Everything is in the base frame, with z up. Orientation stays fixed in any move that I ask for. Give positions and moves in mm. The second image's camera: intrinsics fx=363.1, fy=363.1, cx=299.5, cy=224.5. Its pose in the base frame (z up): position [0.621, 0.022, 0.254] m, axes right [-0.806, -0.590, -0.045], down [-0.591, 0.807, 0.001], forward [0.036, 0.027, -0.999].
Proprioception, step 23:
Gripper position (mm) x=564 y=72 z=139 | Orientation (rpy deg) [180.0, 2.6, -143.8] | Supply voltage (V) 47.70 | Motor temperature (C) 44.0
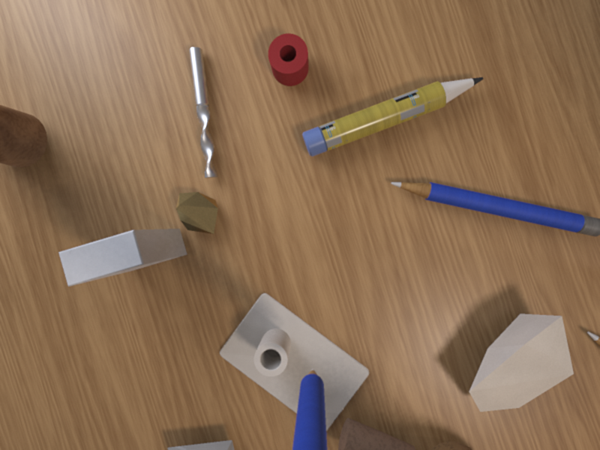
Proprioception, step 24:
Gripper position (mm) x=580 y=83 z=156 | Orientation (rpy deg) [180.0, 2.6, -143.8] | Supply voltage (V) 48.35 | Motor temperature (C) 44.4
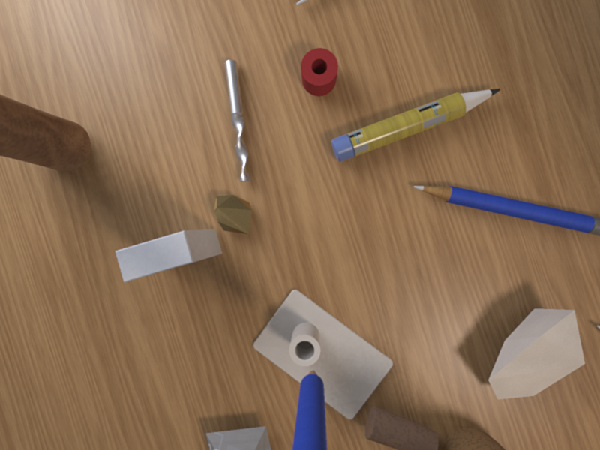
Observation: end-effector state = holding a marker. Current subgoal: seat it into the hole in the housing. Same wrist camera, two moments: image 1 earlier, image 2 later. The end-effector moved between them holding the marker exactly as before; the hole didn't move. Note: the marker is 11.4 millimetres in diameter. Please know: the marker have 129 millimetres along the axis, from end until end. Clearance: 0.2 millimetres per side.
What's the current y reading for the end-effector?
83

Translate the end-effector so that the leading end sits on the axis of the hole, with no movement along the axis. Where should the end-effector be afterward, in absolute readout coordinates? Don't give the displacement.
x=585 y=85 z=156

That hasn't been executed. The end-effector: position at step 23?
x=564 y=72 z=139
